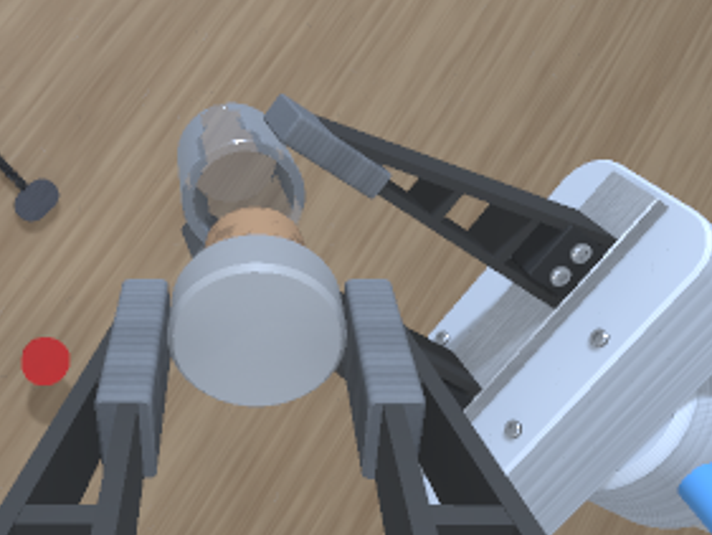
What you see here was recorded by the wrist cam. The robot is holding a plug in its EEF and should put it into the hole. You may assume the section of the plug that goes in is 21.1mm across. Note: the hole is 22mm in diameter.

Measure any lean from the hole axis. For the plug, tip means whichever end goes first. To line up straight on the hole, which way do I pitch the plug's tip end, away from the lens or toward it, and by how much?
Away from the lens, 5°

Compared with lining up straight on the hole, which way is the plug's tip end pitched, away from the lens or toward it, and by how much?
Toward the lens, 5°

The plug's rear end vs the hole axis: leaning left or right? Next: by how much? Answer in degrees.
Left, 8 degrees

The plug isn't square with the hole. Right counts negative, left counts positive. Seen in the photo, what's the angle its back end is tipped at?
8°

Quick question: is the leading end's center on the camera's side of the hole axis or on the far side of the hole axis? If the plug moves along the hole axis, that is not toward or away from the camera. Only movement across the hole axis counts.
Far side

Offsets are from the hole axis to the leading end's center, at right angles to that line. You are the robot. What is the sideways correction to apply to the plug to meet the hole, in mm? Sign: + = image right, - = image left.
+0.9 mm

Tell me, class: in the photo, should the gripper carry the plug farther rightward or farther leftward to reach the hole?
It should carry it farther rightward.

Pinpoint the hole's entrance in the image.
(244, 199)

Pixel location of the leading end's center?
(254, 250)

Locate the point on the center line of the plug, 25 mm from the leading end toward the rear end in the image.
(256, 329)

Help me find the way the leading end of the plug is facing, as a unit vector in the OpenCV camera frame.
[0.01, -0.48, 0.88]

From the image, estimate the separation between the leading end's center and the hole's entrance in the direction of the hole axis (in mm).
18.8 mm

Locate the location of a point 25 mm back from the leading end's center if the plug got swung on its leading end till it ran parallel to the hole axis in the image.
(272, 313)

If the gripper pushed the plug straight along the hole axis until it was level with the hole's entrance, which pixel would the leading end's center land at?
(244, 214)
